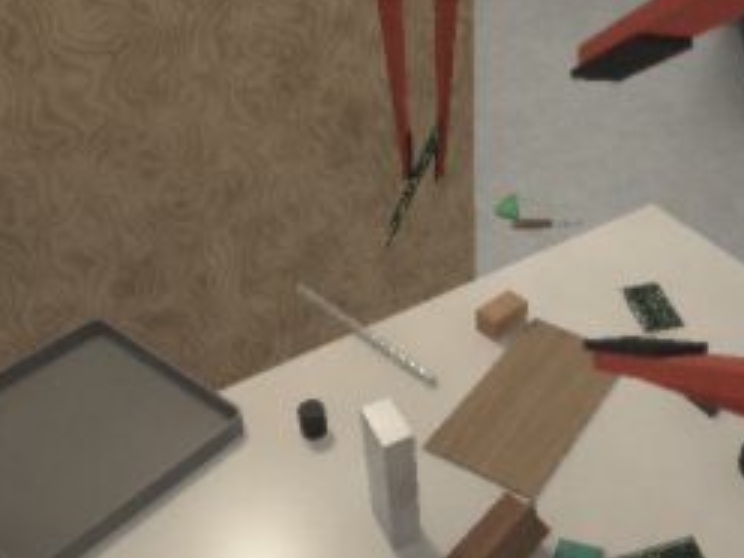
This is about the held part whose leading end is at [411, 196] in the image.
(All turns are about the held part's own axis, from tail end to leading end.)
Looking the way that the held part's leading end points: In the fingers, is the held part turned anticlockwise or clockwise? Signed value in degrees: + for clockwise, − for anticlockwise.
-25
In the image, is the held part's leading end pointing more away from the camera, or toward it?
Toward
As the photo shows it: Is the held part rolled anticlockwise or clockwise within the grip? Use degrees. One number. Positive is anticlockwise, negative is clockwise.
-25
